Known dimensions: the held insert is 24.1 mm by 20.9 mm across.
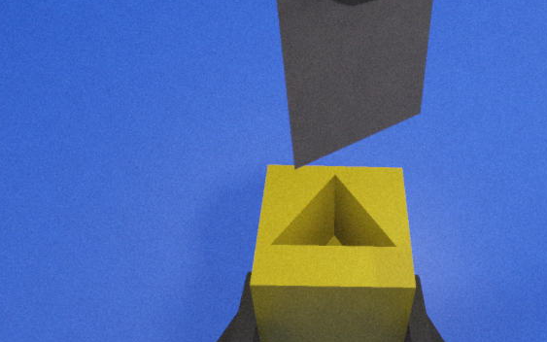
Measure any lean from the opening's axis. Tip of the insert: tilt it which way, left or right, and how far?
2° to the left

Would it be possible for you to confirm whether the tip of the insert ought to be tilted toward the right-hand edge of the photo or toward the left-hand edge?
It ought to be tilted toward the left-hand edge.

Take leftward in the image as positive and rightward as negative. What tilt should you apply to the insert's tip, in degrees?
2°

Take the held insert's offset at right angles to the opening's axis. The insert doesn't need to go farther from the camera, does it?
Yes, it does.

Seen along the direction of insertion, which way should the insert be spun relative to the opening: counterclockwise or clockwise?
It should be spun clockwise.
